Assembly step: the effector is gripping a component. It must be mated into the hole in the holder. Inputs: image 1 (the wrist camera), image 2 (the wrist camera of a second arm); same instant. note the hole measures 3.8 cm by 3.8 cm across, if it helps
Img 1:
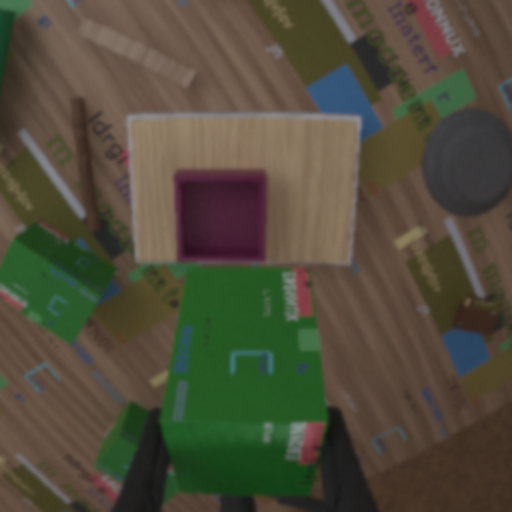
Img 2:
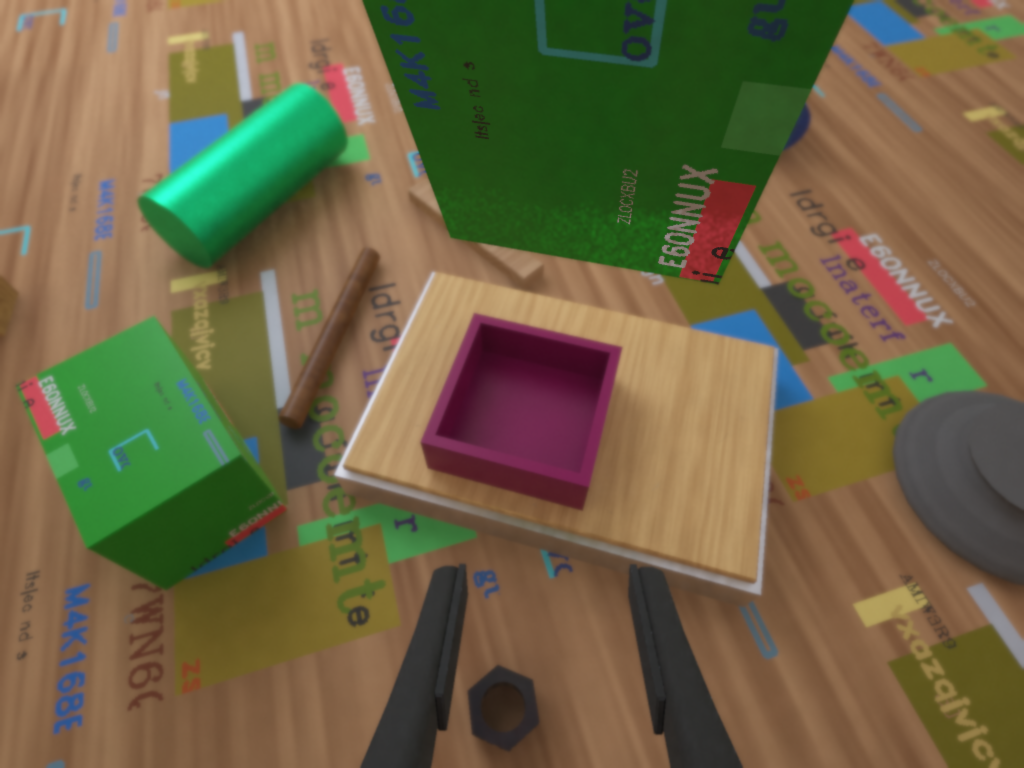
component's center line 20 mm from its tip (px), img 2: (615,33)
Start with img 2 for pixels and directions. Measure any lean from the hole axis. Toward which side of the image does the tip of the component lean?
Right
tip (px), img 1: (248,311)
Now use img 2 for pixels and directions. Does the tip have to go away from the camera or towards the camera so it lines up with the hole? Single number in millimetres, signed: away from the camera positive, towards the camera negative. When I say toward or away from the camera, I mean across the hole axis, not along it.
8.8
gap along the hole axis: 82.7 mm
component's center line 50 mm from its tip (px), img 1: (244,444)
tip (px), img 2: (607,149)
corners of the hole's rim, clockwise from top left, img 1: (179,181), (260,181), (259,257), (182,256)
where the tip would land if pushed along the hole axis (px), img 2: (565,424)
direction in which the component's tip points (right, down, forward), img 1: [0.07, -0.61, 0.79]
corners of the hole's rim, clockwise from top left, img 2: (480,322), (610,352), (580,473), (435,435)
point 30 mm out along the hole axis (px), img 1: (217,240)
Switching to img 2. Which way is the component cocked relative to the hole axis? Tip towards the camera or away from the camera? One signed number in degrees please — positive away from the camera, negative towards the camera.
15
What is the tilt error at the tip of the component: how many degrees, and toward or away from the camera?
15° away from the camera
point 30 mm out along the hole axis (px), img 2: (529,322)
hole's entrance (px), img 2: (526,392)
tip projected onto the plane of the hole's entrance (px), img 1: (246,233)
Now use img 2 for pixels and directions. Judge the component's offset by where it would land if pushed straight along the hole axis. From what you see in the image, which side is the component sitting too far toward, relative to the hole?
The right
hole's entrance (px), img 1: (220,220)
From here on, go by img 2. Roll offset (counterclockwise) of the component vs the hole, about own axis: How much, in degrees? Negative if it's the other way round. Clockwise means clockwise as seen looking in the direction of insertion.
1
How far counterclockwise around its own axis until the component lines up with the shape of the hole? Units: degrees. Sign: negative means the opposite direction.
-1
